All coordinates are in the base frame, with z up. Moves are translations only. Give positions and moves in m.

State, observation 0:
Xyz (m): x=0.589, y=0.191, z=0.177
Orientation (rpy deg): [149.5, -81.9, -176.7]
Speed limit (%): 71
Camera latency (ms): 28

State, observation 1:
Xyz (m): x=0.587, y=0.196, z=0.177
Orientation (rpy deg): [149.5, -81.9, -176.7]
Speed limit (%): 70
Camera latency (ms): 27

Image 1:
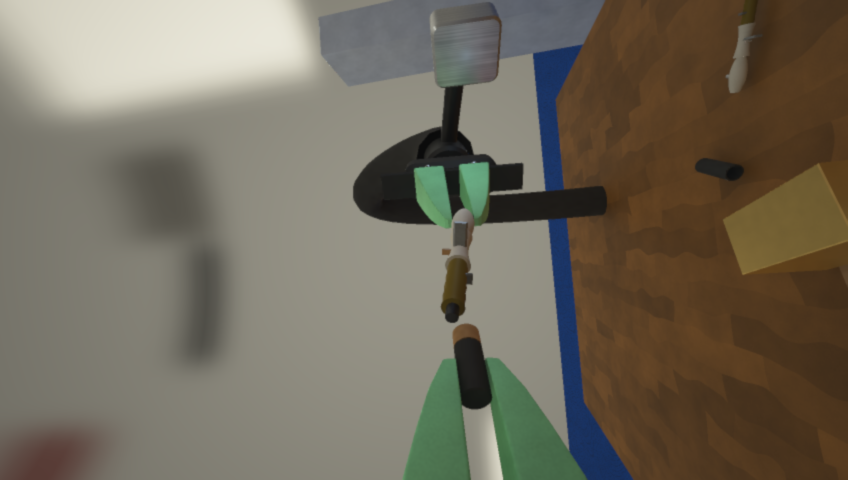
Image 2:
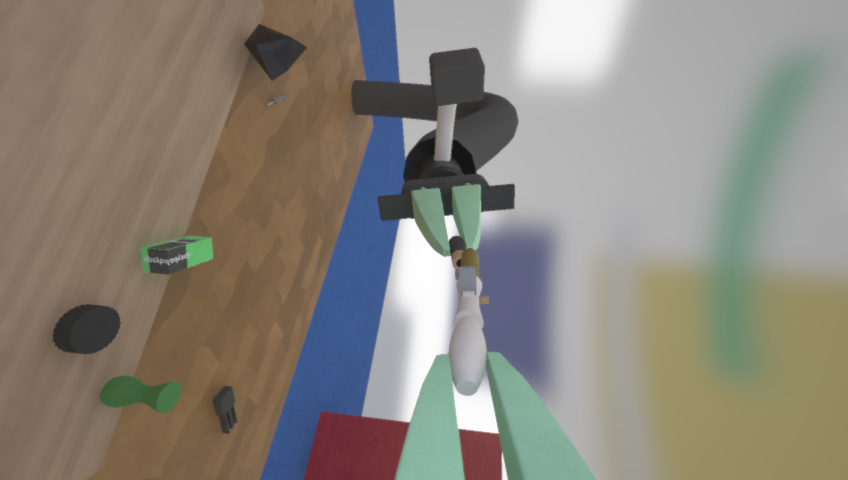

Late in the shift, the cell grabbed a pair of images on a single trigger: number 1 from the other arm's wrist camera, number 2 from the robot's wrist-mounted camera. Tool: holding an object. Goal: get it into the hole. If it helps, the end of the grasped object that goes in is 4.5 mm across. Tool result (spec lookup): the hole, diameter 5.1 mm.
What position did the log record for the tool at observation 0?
x=0.589, y=0.191, z=0.177

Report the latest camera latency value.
27 ms

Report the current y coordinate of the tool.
0.196
